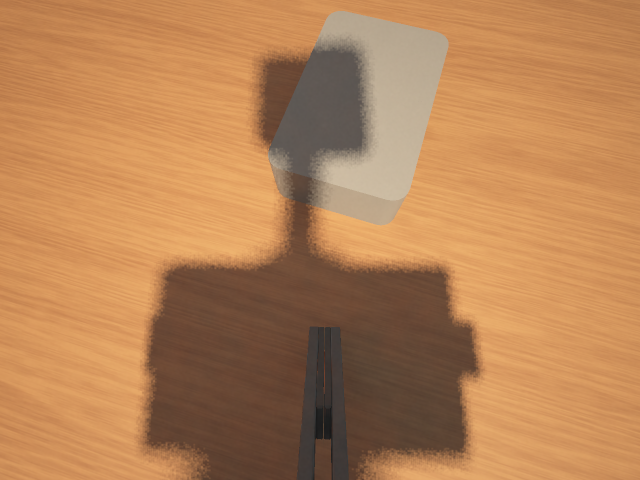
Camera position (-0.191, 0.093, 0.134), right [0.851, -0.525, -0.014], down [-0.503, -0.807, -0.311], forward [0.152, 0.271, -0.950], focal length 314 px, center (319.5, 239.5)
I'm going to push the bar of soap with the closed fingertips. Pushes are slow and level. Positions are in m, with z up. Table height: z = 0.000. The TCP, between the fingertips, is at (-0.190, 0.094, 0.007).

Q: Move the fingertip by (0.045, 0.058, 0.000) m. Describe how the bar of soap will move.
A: It slides along with almost no turn.

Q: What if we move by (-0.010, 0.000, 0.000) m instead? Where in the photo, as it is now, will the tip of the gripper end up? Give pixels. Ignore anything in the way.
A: (302, 354)

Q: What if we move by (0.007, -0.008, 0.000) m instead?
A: (350, 348)
